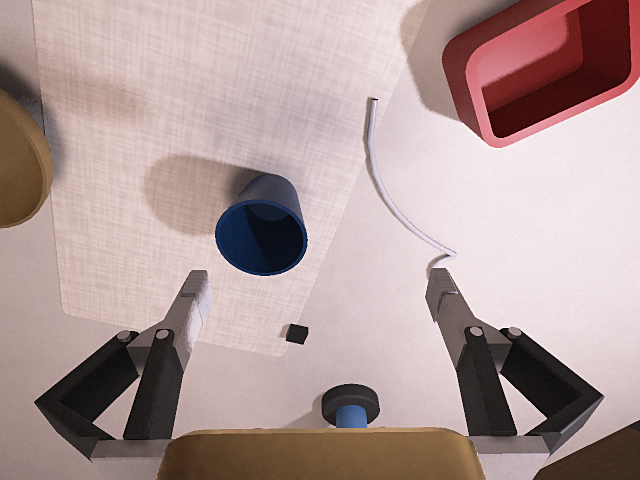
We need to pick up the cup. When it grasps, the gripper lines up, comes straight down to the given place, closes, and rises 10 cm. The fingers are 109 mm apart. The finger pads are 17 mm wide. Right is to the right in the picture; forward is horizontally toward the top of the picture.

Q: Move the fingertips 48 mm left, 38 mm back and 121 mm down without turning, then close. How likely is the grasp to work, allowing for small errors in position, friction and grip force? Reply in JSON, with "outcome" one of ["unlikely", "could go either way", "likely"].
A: {"outcome": "likely"}

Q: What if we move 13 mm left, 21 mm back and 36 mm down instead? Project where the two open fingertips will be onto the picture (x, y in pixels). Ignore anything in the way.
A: (210, 272) and (386, 270)

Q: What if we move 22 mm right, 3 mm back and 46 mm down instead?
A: (266, 238) and (444, 237)
